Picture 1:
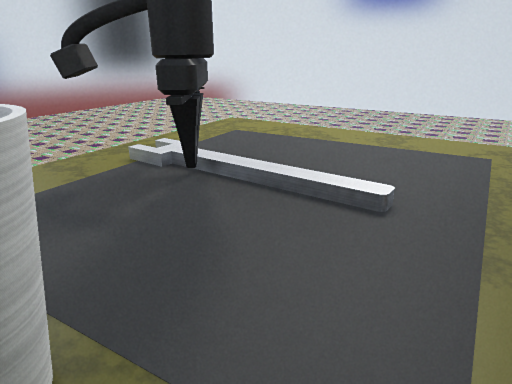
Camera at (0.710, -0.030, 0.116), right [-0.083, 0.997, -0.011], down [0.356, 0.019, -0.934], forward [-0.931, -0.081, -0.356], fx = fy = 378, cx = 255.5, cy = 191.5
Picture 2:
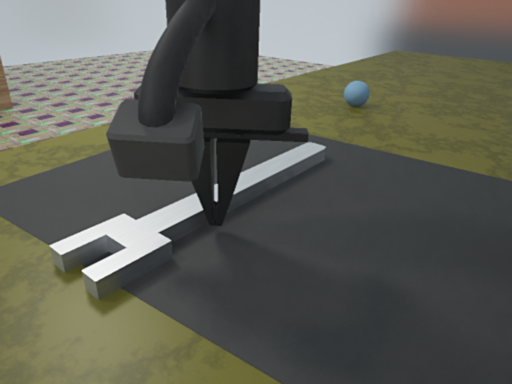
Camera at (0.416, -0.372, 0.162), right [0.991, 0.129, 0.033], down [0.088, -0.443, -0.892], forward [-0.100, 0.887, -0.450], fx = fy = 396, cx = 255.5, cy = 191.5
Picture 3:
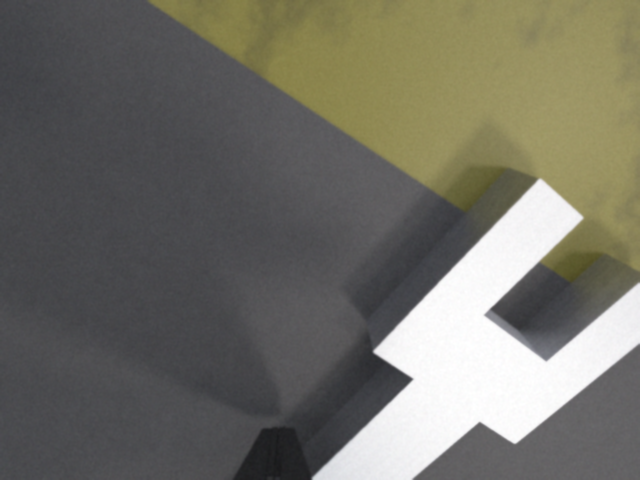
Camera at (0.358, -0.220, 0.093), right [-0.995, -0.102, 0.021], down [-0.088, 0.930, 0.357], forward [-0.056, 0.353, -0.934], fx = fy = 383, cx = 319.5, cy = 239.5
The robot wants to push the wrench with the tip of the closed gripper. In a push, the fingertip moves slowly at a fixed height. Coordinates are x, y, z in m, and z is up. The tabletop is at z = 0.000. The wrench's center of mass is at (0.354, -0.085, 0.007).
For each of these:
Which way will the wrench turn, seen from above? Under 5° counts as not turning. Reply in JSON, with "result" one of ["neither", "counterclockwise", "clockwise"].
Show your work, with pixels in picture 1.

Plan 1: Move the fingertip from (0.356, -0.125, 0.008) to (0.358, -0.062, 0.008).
Center of mass: (232, 166)
Path: (191, 165) to (255, 166)
Looking along the push, its line passes 0.003 m right of the center of mass.
That leaves almost no lever to turn it.
Answer: {"result": "neither"}
